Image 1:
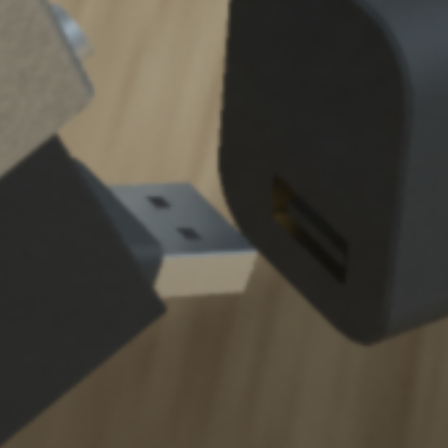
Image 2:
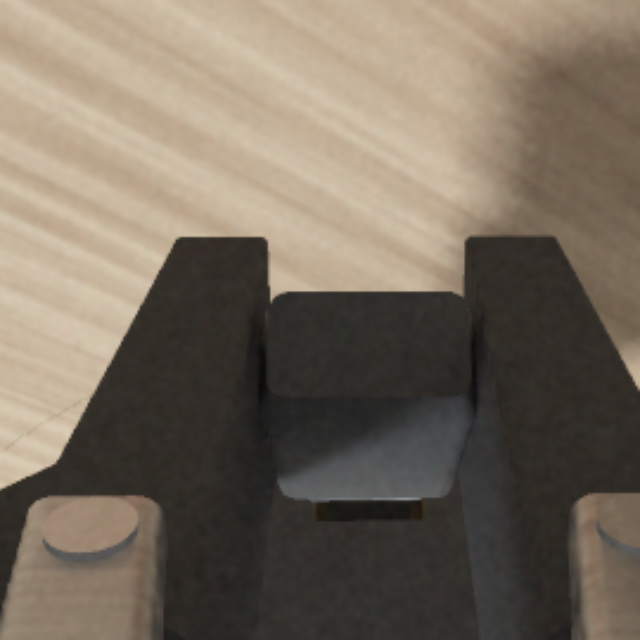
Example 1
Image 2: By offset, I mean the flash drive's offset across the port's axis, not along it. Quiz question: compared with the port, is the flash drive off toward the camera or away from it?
Toward it
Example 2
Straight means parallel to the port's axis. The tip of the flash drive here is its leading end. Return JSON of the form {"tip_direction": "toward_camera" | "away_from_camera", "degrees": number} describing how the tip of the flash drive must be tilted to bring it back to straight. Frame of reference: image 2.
{"tip_direction": "toward_camera", "degrees": 16}
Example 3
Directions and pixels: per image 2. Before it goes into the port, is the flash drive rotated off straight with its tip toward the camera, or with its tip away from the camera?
It's rotated with its tip away from the camera.
